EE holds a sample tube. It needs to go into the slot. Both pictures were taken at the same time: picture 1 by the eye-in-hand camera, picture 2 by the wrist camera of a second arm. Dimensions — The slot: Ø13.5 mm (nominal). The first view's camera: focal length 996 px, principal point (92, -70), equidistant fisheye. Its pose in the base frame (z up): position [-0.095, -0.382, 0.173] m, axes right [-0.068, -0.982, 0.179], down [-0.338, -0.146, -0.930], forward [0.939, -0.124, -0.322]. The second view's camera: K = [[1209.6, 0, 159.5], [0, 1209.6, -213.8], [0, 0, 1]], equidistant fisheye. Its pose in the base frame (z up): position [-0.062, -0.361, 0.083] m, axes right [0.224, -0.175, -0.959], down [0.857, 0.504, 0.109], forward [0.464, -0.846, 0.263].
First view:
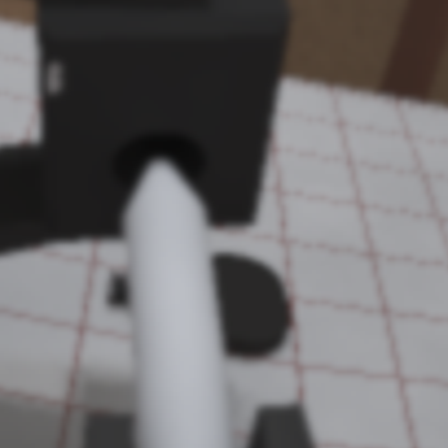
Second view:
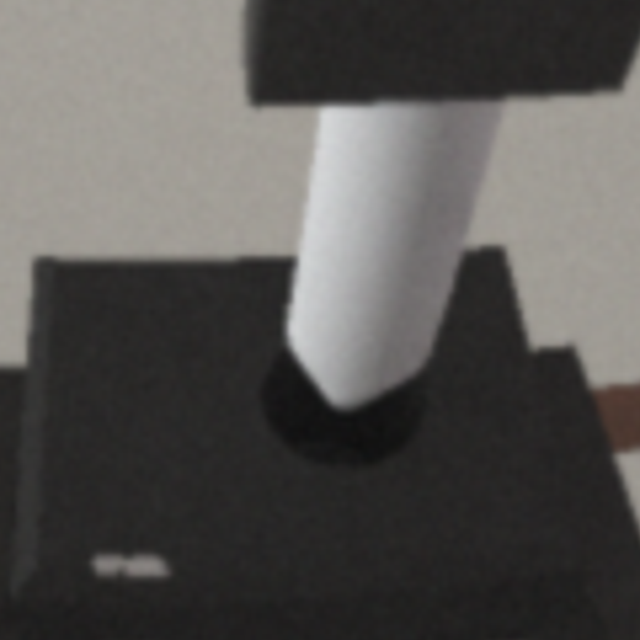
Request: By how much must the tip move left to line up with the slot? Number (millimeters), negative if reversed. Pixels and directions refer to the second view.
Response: 0
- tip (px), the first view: (159, 166)
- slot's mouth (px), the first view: (159, 164)
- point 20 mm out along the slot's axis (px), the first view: (170, 273)
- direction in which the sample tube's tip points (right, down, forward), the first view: [-0.02, -0.55, 0.83]
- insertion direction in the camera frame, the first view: [-0.02, -0.55, 0.83]
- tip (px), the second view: (345, 394)
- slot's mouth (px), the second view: (344, 396)
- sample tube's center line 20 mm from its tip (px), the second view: (380, 249)
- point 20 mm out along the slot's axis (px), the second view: (379, 253)
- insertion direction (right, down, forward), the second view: [-0.01, 0.86, 0.51]
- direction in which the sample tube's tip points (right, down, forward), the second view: [-0.01, 0.86, 0.51]
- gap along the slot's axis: 0 mm
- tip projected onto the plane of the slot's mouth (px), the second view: (344, 396)
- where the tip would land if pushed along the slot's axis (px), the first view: (159, 164)
